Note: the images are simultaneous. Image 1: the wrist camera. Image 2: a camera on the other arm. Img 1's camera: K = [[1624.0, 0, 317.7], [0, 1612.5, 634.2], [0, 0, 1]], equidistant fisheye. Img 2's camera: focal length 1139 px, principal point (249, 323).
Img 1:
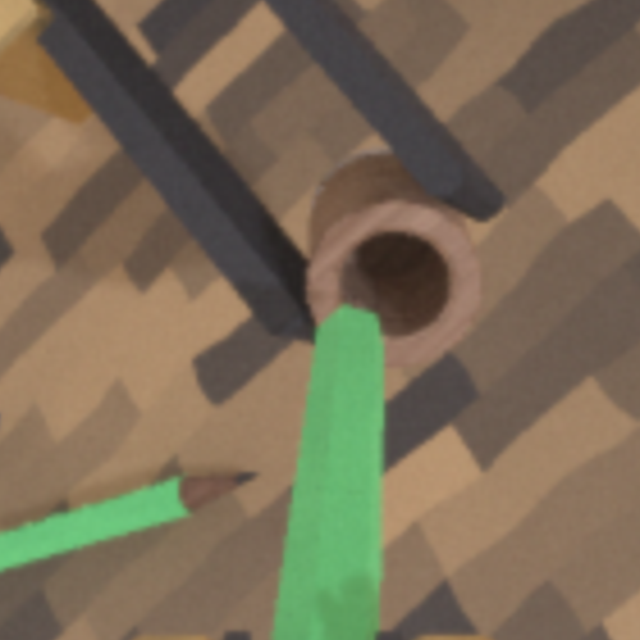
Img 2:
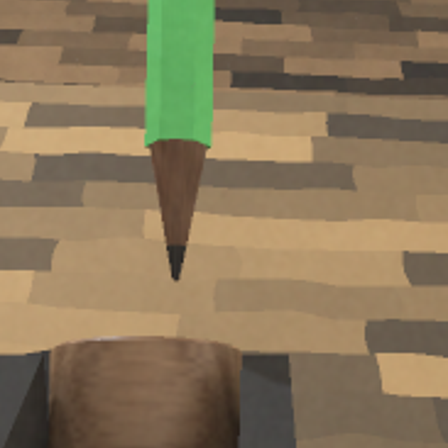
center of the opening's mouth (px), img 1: (395, 287)
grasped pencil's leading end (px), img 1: (353, 299)
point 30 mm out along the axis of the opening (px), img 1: (407, 364)
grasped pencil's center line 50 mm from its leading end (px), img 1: (342, 441)
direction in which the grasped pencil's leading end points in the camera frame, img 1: [0.04, -0.46, 0.89]
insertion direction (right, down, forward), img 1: [0.00, -0.49, 0.87]
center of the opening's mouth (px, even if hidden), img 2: (147, 349)
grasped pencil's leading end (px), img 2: (175, 280)
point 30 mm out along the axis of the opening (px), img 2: (150, 108)
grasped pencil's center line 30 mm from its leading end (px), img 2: (180, 31)
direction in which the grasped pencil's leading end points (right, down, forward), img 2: [-0.01, 0.99, -0.11]
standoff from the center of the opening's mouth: 7.6 mm
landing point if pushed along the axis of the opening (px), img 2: (175, 344)
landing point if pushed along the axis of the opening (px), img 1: (352, 282)
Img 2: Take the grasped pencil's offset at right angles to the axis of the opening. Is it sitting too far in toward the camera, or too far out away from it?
Too far in toward the camera
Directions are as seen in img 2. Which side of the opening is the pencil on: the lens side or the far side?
the lens side
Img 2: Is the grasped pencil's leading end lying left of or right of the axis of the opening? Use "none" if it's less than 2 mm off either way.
right
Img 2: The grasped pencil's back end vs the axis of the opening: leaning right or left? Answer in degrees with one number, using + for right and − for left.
0
